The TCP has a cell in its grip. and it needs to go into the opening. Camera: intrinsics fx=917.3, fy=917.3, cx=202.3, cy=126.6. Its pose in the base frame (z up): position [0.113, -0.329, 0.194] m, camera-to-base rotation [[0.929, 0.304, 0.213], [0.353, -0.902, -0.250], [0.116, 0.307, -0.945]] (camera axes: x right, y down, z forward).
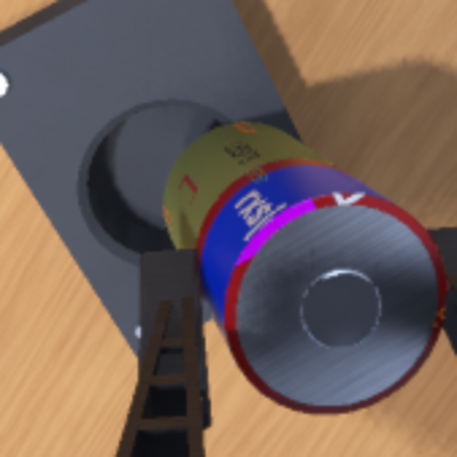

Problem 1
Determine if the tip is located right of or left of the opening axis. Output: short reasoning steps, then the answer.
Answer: Tip at (242, 200), opening at (169, 187)
Gap along the axis ≈ 2.5 mm
Pushed straight in, it lands at (240, 196)
Its miss has a component of 64.9 px right
Scale that way ≈ 4.85 px/mm
Offset = 64.9 / 4.85 = 13.4 mm
Final answer: right
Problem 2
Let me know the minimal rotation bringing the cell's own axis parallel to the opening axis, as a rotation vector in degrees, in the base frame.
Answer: [9, -1, 0]
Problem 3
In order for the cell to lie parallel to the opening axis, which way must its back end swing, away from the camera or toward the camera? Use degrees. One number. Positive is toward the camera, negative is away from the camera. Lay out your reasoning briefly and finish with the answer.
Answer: Tip at (242, 200)
50 mm back along its center line: (315, 281)
If it were straight, that would be at (293, 325)
The difference has a component of 33.1 px toward the camera
At about 5.71 px/mm, that's 33.1 / 5.71 = 5.8 mm
Its back end leans asin(5.8 / 50) = 7° that way, so its tip points away from the camera
Final answer: -7
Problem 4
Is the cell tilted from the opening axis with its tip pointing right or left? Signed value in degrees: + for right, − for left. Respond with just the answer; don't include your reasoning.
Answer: -6
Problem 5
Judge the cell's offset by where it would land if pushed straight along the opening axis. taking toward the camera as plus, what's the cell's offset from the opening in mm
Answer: -6.7 mm
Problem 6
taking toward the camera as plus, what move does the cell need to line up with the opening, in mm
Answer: +6.7 mm
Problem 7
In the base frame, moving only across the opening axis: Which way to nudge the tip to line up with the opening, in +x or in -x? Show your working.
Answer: Move right ≈ -13.4 mm, along [0.80, 0.60, 0.00]
Move away from the camera ≈ -6.7 mm, along [0.60, -0.80, 0.00]
x: -13.4 × 0.8 + -6.7 × 0.6 = -14.7 mm
Final answer: -x
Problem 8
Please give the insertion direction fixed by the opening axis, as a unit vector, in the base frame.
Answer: [0.00, 0.00, -1.00]
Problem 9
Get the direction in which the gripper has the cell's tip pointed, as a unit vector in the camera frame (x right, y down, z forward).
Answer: [-0.18, -0.17, 0.97]
